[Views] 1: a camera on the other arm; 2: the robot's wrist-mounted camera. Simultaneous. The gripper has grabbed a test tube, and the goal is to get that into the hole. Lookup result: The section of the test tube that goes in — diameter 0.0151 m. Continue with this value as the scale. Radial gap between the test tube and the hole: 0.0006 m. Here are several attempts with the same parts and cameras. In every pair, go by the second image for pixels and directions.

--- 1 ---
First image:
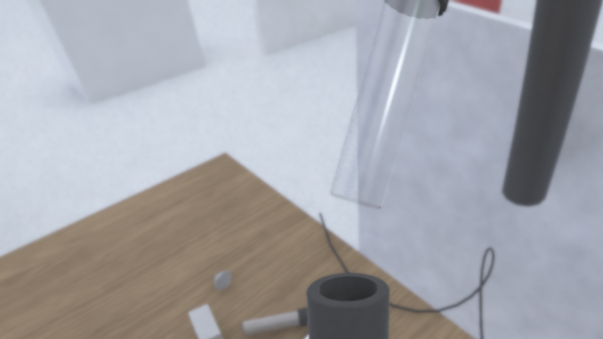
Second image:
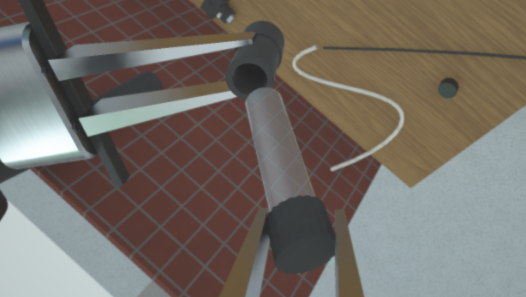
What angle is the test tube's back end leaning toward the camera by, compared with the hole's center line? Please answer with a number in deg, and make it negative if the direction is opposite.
-8
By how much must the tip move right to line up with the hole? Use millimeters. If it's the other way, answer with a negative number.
-8
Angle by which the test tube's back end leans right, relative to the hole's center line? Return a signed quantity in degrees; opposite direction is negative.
19
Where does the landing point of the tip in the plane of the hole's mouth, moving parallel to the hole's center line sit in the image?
(268, 79)

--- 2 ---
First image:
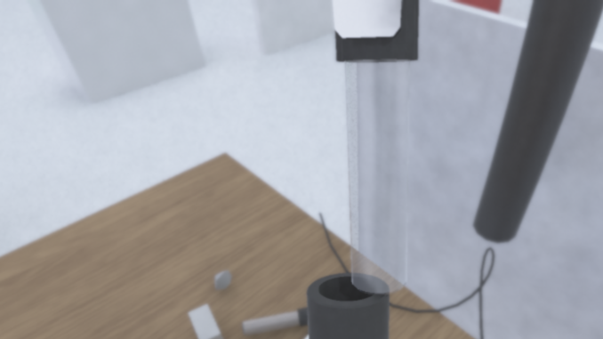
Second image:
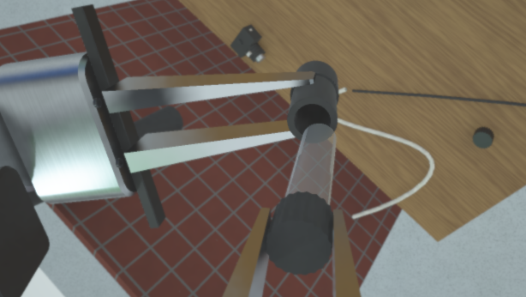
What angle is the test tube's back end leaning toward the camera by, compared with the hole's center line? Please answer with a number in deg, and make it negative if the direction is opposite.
0
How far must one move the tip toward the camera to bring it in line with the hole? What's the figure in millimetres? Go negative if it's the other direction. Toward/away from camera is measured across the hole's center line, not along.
8
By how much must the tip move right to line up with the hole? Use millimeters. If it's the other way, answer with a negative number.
-4
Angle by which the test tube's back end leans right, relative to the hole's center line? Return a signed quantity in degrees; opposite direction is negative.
-4
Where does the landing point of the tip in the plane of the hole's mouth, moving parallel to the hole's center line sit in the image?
(319, 137)

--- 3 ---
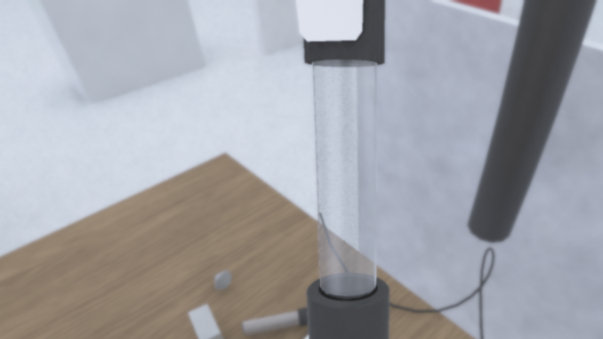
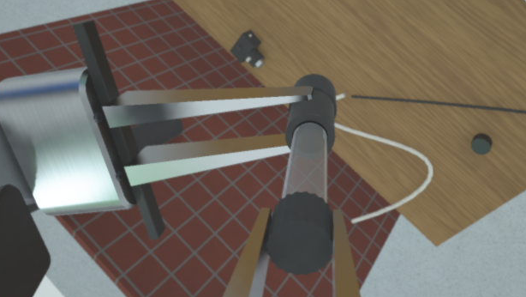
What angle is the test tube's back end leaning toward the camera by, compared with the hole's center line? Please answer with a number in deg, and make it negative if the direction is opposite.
0
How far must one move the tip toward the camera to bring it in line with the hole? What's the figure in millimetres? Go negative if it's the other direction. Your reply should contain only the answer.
0
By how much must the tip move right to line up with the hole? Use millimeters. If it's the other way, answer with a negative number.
0
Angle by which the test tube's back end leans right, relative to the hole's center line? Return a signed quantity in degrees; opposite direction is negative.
0
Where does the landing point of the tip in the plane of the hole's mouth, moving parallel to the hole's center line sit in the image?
(310, 137)
